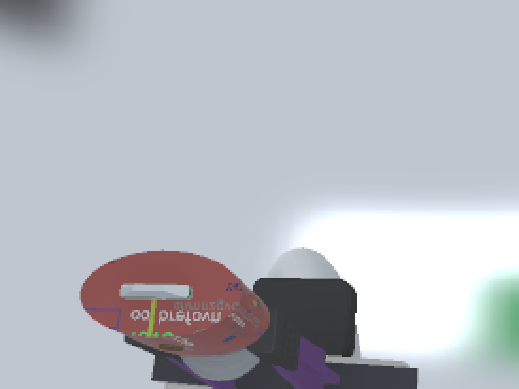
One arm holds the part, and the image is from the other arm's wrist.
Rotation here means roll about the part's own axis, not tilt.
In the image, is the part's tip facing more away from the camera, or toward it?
Toward
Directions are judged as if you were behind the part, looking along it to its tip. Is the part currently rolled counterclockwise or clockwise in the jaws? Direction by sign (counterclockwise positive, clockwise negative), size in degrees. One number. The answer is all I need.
-2
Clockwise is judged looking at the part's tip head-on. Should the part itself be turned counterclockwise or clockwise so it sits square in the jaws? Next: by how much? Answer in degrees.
2° clockwise
